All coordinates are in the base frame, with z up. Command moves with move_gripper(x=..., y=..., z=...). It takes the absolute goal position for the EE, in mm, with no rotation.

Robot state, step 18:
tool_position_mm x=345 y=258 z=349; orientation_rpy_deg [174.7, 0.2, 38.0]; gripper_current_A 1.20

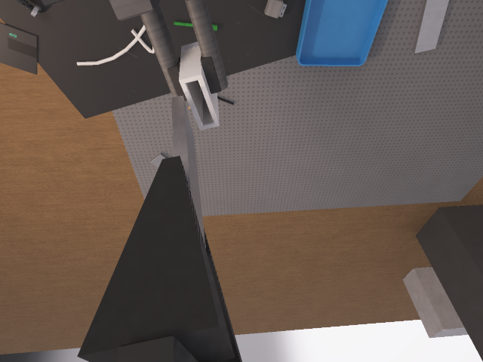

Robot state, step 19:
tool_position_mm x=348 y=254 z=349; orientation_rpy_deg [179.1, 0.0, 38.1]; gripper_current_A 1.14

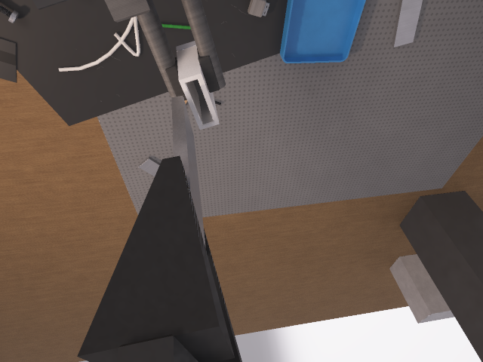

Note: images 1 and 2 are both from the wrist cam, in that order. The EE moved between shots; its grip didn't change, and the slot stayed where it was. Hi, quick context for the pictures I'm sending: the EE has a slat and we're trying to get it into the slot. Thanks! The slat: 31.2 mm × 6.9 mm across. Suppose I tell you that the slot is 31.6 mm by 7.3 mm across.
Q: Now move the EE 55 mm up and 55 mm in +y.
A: move_gripper(x=348, y=309, z=404)
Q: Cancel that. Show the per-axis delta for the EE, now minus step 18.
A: x=3 y=-4 z=0
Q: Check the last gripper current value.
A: 1.14 A
